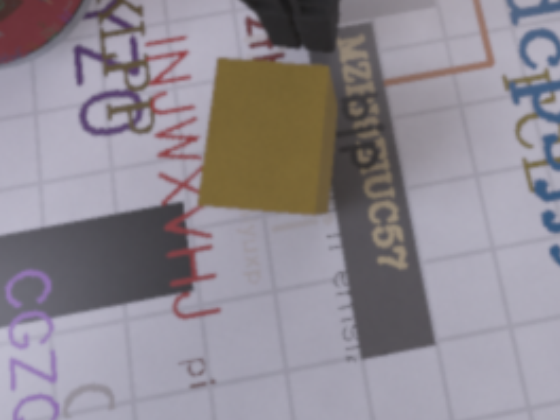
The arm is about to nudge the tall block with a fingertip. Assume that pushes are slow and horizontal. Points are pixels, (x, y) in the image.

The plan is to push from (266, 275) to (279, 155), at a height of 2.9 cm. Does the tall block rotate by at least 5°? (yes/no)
no
